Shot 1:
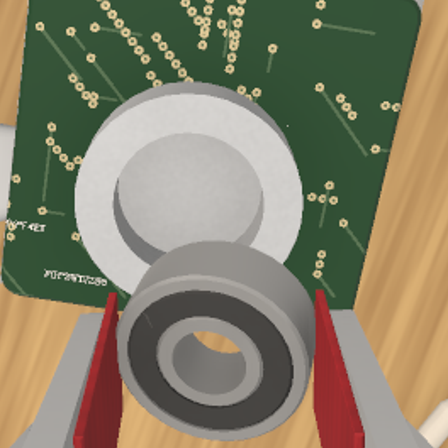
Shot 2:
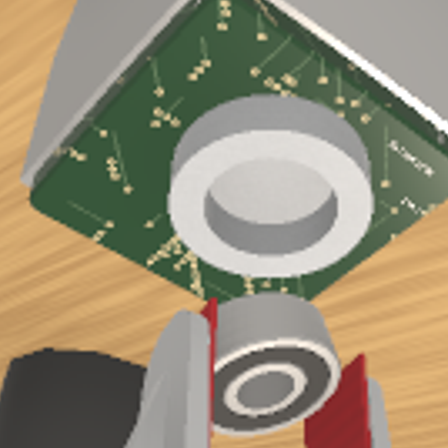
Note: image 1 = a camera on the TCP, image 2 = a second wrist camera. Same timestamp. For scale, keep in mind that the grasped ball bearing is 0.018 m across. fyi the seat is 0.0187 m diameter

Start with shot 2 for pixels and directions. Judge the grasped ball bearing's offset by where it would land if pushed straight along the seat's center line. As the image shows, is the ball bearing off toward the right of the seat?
No

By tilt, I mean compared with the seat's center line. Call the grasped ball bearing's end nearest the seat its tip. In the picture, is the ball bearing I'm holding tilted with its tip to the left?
Yes

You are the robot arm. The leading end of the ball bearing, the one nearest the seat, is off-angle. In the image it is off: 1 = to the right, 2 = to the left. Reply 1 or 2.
2

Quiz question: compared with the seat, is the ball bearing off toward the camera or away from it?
Toward it
